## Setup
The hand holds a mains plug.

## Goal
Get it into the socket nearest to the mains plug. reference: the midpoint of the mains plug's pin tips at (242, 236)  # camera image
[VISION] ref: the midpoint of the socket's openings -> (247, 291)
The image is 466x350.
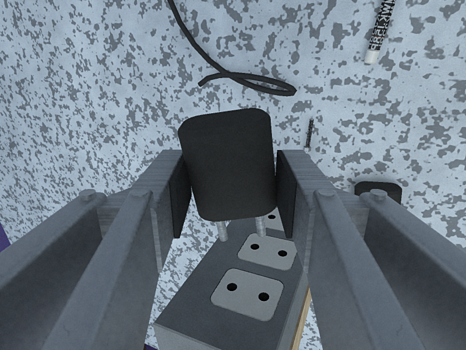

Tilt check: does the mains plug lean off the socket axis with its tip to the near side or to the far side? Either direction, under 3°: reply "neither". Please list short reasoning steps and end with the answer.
Tip at (242, 236)
50 mm back along its center line: (227, 146)
If it were straight, that would be at (237, 142)
The difference has a component of 3.5 px to the near side
At about 0.83 px/mm, that's 3.5 / 0.83 = 4.2 mm
Its back end leans asin(4.2 / 50) = 5° that way, so its tip points to the far side
Answer: Far side
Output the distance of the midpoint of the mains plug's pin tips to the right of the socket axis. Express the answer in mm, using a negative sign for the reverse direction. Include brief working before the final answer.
Tip at (242, 236), socket at (247, 291)
Gap along the axis ≈ 38.1 mm
Pushed straight in, it lands at (245, 292)
Its miss has a component of 1.6 px left
Scale that way ≈ 1.8 px/mm
Offset = 1.6 / 1.8 = 0.9 mm
Answer: -0.9
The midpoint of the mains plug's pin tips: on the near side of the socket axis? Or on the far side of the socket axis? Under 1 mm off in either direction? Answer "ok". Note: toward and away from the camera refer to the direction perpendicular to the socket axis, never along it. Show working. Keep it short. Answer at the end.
Tip at (242, 236), socket at (247, 291)
Gap along the axis ≈ 38.1 mm
Pushed straight in, it lands at (245, 292)
Its miss has a component of 0.4 px to the near side
Scale that way ≈ 1.43 px/mm
Offset = 0.4 / 1.43 = 0.3 mm
Answer: ok
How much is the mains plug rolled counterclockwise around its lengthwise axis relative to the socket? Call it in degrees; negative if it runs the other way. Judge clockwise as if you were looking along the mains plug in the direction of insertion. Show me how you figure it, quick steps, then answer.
Across its tip, its midline runs from (219, 239) to (266, 234)
Matched to the socket, that would run from (222, 232) to (264, 241)
So it's rolled about 24° counterclockwise
Answer: +24
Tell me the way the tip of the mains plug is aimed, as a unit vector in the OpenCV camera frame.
[0.14, 0.85, 0.51]
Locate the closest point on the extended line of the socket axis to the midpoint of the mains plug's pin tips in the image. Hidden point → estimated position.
(244, 236)
